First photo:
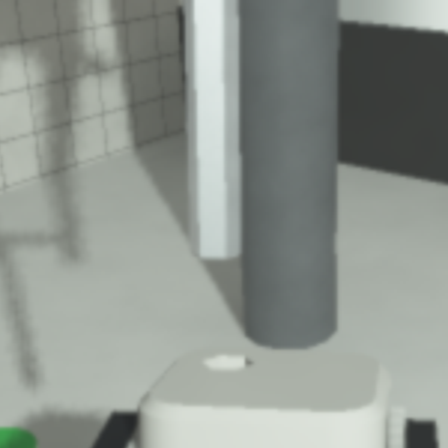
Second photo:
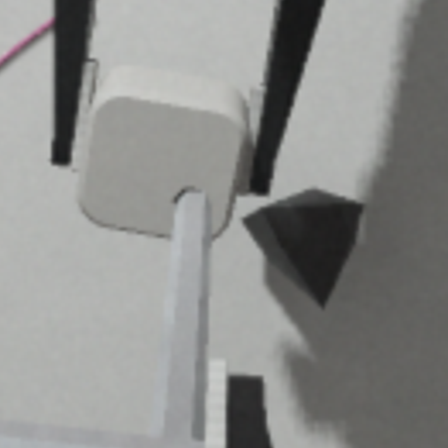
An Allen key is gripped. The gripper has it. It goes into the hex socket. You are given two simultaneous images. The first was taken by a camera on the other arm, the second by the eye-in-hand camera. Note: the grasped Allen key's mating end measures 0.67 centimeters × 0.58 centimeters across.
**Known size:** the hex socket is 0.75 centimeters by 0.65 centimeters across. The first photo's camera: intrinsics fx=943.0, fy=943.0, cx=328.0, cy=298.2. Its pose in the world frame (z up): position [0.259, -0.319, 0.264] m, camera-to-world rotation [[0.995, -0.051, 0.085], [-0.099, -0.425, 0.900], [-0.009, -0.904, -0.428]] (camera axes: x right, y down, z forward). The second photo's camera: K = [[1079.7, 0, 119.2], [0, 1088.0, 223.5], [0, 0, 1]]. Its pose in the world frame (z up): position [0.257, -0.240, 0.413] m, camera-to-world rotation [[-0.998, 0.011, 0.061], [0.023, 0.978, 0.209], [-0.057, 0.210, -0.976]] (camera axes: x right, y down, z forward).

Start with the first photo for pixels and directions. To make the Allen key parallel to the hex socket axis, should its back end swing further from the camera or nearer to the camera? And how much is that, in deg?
3 degrees further
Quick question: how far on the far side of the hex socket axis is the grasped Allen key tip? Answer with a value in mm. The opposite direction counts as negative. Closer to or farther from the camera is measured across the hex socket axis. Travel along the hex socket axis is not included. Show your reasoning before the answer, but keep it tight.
The first photo: leading end at (215, 255), hex socket at (228, 362)
The second photo: leading end at (194, 205), hex socket at (190, 203)
Let g be the gap along the axis, d the offset away from the first photo's camera, and s the offset to the right in the first photo
s ≈ -1.6 mm
In the first photo it looks 14.3 mm out along the axis: 0.96 g + 0.28 d = 14.3
In the second photo it looks 0.3 mm out along the axis: 0.41 g + 0.91 d + 0.1 s = 0.3
Solving: g = 17.0 mm, d = -7.1 mm
Answer: -7.1
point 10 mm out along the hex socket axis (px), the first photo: (227, 294)
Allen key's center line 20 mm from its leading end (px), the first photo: (212, 103)
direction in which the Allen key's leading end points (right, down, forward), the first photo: [-0.01, 0.97, 0.26]
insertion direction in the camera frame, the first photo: [-0.02, 0.98, 0.21]
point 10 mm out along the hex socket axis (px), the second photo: (188, 224)
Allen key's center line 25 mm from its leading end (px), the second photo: (190, 260)
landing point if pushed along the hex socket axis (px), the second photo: (197, 170)
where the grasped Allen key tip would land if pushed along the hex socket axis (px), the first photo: (216, 376)
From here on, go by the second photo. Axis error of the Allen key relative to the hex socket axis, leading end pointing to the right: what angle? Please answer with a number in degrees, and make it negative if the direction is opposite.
0
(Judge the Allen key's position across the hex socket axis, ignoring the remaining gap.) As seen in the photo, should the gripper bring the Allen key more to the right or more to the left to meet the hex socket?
It should bring it more to the left.
